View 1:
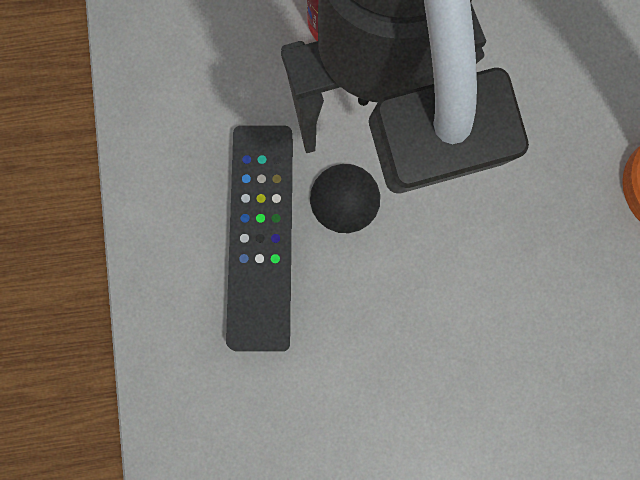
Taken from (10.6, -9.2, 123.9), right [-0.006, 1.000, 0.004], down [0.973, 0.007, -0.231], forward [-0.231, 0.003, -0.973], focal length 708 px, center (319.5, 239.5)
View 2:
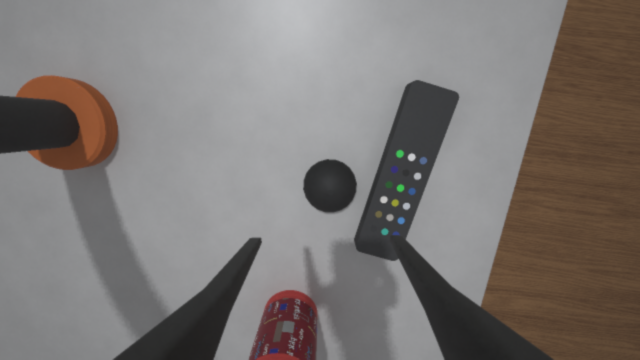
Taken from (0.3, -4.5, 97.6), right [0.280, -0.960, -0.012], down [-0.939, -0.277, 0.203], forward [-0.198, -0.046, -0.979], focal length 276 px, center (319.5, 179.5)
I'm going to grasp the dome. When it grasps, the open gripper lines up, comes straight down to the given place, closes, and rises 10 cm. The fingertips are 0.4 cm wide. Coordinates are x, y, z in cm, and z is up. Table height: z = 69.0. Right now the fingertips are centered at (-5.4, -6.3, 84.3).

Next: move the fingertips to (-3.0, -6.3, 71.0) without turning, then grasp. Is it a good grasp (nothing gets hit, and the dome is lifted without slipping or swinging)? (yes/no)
no

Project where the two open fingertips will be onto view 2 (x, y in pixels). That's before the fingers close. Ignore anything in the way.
(297, 161) and (365, 160)
